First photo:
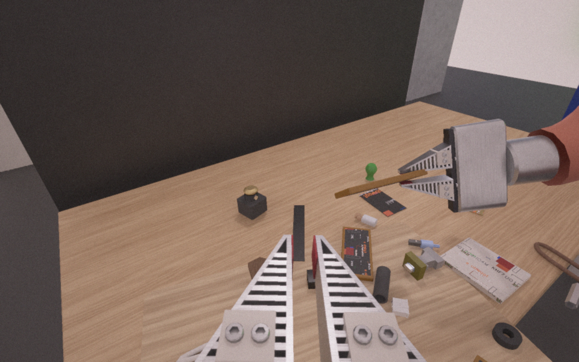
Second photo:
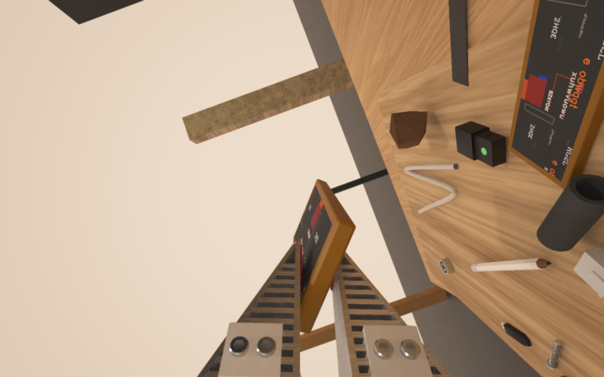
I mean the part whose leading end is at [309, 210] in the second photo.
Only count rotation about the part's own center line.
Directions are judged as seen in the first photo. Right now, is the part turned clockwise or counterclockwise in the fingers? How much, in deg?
counterclockwise, 19.7°
